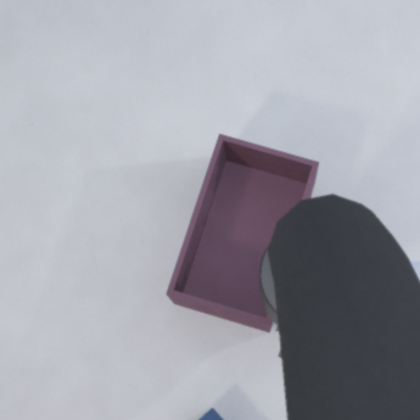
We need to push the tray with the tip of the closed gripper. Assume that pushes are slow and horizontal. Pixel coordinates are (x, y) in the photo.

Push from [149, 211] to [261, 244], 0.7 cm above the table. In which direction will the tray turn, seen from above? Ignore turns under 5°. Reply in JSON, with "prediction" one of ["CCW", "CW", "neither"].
{"prediction": "neither"}
